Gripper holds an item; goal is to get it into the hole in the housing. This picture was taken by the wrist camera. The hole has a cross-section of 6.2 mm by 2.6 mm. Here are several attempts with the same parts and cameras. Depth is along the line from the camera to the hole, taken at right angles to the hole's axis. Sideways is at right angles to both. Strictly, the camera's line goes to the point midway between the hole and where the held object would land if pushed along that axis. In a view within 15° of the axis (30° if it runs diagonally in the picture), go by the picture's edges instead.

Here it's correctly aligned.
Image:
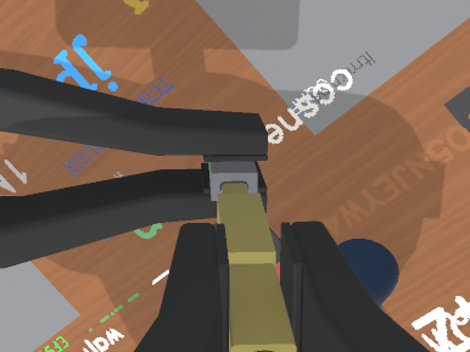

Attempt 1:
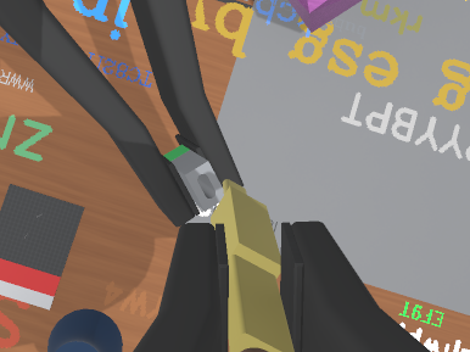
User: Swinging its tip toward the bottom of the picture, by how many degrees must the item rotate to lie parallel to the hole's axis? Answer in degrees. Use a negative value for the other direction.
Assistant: 6

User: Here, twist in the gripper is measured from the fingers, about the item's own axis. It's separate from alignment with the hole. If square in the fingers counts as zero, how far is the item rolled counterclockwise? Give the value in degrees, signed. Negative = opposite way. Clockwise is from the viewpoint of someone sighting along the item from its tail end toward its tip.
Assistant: -31

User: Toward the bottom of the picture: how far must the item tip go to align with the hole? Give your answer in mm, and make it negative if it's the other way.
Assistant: 1.8

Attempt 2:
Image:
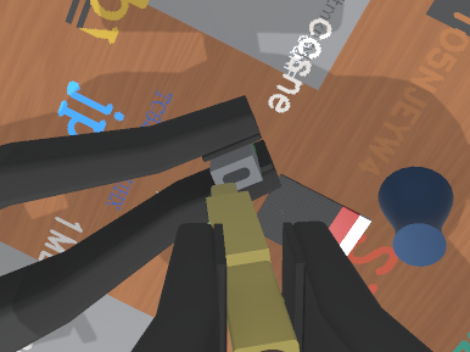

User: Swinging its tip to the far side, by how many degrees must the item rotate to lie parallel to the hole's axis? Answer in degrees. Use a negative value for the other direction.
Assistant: -1

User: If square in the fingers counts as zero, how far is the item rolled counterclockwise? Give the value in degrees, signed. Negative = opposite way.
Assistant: 8

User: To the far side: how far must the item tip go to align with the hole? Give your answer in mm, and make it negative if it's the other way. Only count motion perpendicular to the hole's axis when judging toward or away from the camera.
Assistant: -1.1

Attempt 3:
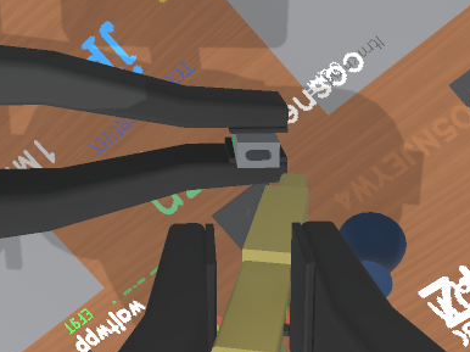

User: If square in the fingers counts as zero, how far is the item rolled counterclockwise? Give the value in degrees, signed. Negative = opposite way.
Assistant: 0

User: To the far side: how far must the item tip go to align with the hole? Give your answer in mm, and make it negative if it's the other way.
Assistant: -2.3

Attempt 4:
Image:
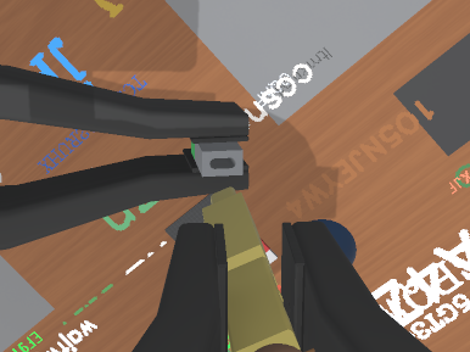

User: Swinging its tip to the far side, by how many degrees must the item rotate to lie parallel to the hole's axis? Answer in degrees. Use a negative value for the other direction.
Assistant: -2

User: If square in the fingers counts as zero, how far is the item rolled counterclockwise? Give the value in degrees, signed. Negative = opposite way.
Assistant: 23

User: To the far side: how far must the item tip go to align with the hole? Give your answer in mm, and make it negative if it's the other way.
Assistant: -0.4

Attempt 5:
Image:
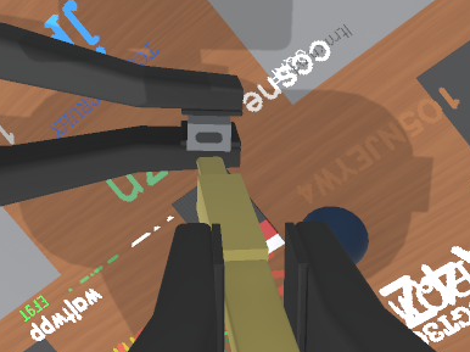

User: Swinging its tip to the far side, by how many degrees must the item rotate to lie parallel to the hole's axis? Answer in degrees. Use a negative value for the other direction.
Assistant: 8

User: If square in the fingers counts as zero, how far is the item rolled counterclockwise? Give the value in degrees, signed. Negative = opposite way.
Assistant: -2

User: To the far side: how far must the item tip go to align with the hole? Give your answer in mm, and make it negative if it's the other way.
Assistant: -2.0

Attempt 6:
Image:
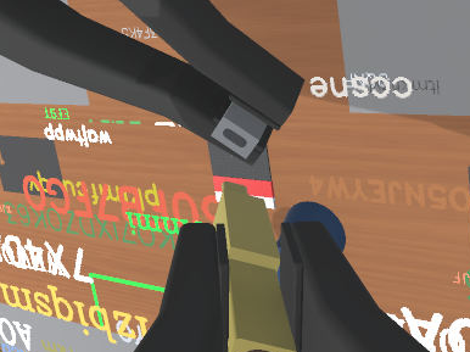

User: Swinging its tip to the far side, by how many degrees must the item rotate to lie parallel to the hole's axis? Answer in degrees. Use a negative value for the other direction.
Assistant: -19

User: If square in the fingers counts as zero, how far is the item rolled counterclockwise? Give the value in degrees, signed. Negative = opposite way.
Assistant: -16

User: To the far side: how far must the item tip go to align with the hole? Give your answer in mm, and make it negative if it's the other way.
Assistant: -1.8

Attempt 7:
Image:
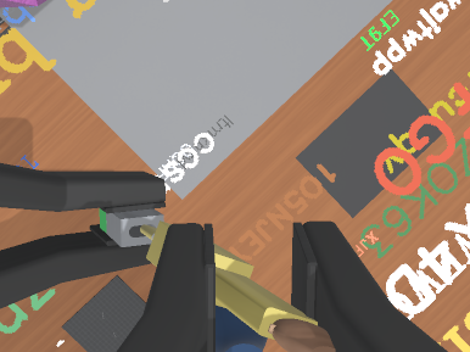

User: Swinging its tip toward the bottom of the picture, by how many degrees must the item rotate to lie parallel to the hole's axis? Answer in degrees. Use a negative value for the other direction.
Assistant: 0

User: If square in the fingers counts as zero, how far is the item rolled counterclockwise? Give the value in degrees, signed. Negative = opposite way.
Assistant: -22

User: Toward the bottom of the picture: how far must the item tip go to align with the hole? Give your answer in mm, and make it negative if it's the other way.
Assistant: 1.3
